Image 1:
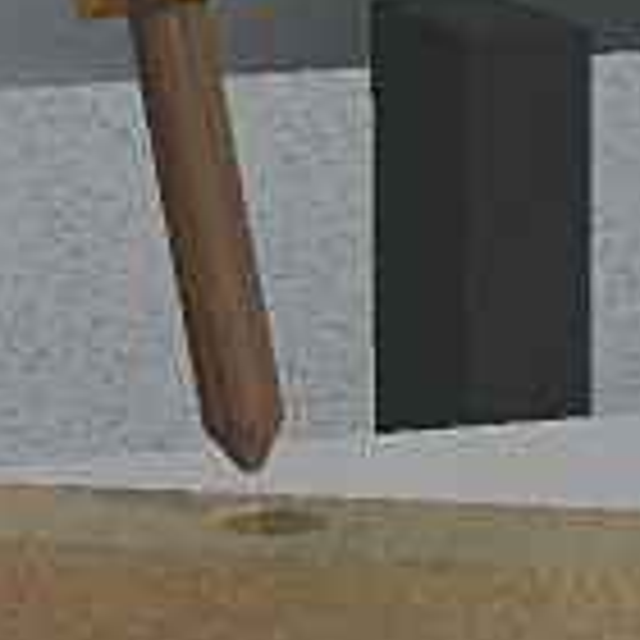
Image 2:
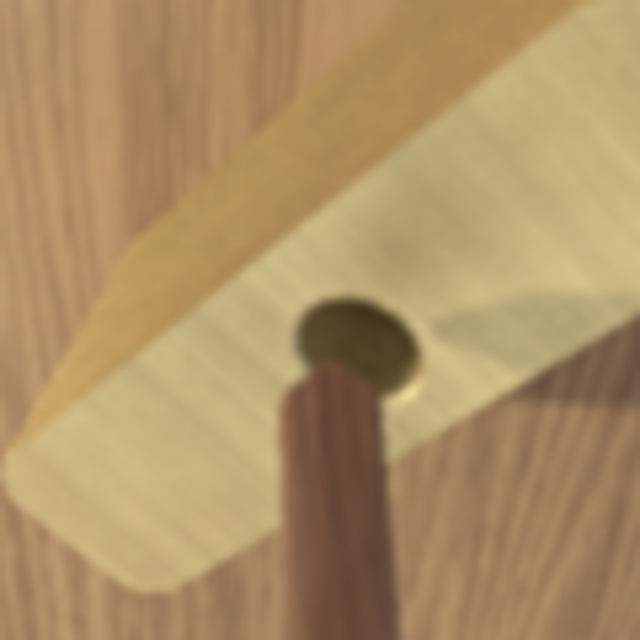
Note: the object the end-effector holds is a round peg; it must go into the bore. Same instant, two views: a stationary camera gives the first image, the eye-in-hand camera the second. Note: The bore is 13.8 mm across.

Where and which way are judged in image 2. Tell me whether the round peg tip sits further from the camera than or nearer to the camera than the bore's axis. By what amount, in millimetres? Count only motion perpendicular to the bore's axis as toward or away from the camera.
Nearer, 2.7 mm
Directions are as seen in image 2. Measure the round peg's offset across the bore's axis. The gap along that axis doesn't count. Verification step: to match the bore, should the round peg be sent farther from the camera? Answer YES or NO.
YES
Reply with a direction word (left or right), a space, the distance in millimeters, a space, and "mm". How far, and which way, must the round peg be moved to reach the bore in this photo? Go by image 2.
right 2.2 mm
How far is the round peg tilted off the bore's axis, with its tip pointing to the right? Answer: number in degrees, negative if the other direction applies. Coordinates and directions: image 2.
-17
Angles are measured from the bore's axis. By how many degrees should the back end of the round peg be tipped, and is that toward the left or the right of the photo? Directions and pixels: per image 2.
17°, toward the left.
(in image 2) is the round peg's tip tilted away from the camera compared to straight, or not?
yes
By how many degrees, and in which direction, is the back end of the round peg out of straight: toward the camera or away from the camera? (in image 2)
6°, toward the camera
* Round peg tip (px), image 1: (253, 472)
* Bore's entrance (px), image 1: (270, 520)
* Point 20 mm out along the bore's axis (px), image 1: (268, 367)
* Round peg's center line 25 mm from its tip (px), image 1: (217, 278)
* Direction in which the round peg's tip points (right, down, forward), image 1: [0.18, 0.97, -0.14]
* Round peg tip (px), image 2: (328, 370)
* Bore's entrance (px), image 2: (358, 353)
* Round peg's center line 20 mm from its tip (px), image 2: (335, 509)
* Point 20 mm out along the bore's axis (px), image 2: (306, 482)
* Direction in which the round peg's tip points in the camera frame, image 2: [-0.06, -0.80, 0.60]
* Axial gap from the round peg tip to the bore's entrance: 7.0 mm
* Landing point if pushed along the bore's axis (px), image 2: (346, 327)
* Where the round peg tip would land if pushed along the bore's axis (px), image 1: (254, 526)
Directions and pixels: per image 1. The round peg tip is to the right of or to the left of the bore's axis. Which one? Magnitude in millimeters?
Left, 2.1 mm
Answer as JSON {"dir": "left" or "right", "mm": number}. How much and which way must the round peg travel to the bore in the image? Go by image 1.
{"dir": "right", "mm": 2.1}
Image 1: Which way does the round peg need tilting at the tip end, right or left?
Left
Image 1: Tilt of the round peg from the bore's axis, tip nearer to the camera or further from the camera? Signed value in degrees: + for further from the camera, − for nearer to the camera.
-15
